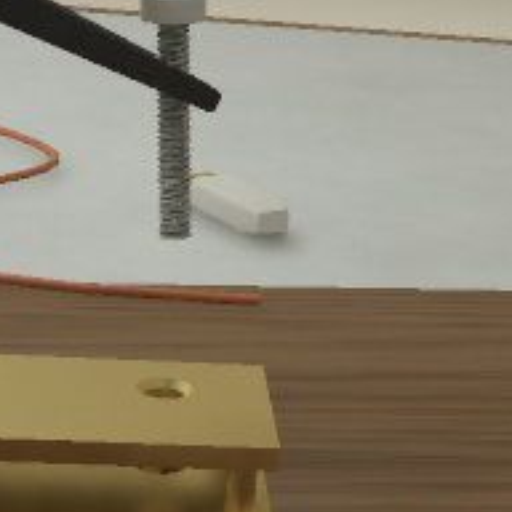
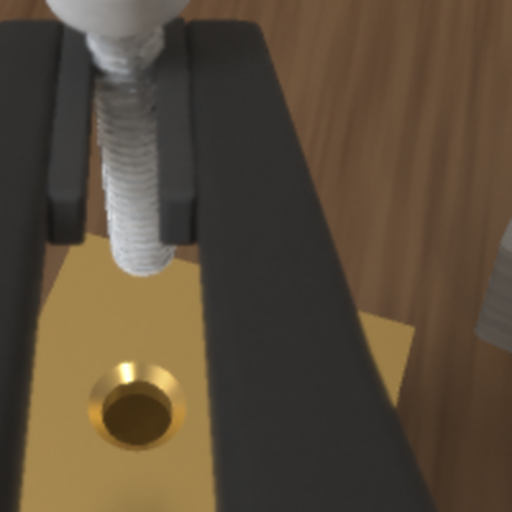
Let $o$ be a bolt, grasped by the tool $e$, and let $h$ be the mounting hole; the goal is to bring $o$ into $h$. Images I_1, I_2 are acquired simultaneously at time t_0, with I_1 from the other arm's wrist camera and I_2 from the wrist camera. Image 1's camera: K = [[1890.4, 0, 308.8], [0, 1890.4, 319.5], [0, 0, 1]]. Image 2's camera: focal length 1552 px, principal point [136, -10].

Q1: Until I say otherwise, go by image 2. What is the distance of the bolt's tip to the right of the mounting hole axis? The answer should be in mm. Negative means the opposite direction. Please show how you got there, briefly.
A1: Tip at [143, 250], mounting hole at [137, 405]
Gap along the axis ≈ 28.7 mm
Pushed straight in, it lands at [143, 405]
Its miss has a component of 5.9 px to the right
Scale that way ≈ 9.5 px/mm
Offset = 5.9 / 9.5 = 0.6 mm
Answer: 0.6
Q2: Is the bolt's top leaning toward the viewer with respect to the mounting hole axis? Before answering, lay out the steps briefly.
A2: If it were straight, the bolt would be seen about 34° from end-on
It's seen about 32° from end-on
Its top leans 34 - 32 = 2° toward the viewer, so its tip points away from the viewer
Answer: Yes
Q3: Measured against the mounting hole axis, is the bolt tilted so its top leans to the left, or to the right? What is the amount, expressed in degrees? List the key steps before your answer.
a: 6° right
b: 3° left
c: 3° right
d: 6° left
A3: Tip at [143, 250]
30 mm back along its center line: [125, 45]
If it were straight, that would be at [145, 30]
The difference has a component of 19.5 px to the left
At about 12.88 px/mm, that's 19.5 / 12.88 = 1.5 mm
Its top leans asin(1.5 / 30) = 3° that way, so its tip points to the right
Answer: b
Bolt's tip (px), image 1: [174, 236]
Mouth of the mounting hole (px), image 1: [164, 388]
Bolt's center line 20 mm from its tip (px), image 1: [174, 124]
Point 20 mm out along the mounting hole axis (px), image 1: [170, 282]
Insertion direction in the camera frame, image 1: [-0.08, 0.94, 0.33]
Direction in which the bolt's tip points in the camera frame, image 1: [-0.01, 0.95, 0.30]
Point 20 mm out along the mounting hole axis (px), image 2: [137, 301]
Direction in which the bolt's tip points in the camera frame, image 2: [0.05, 0.65, 0.75]
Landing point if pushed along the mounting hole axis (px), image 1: [165, 389]
